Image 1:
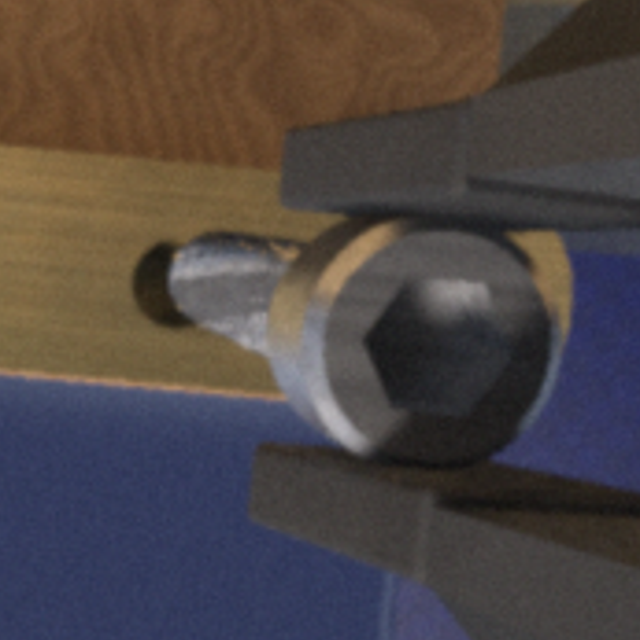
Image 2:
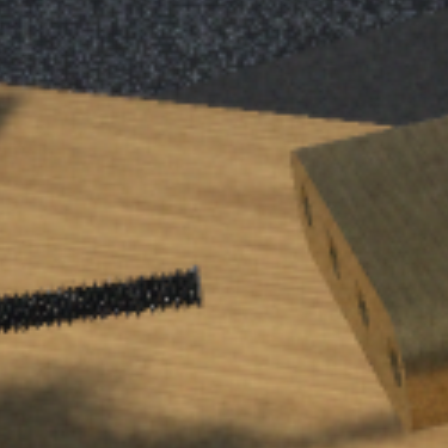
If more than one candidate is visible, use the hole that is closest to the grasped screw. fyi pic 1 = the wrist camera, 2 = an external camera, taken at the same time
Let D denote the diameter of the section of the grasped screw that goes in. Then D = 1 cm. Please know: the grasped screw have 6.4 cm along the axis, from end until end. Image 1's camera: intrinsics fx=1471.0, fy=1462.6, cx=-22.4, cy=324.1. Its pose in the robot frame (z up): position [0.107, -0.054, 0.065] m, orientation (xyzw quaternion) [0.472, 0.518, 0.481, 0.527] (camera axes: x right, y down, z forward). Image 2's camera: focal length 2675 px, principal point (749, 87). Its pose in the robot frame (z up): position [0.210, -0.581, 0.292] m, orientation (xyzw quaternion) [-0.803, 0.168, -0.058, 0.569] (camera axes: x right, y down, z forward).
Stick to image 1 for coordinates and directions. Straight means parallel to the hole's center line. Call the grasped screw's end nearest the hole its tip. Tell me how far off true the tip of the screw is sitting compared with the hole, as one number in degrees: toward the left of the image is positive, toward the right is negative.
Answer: 2°
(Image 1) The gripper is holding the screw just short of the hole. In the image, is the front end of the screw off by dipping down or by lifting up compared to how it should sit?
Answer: up
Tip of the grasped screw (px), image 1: (216, 278)
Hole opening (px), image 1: (176, 283)
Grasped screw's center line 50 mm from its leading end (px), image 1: (366, 324)
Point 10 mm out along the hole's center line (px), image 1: (188, 282)
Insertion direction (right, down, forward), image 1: [0.00, -0.02, 1.00]
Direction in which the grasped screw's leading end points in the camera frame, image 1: [-0.04, -0.09, 0.99]
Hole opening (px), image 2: (333, 255)
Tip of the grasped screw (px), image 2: (200, 286)
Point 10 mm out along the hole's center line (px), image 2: (289, 265)
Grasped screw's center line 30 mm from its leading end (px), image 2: (59, 306)
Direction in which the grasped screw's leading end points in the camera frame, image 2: [0.96, -0.12, 0.27]
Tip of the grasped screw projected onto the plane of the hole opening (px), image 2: (333, 256)
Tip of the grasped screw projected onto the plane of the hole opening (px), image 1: (176, 281)
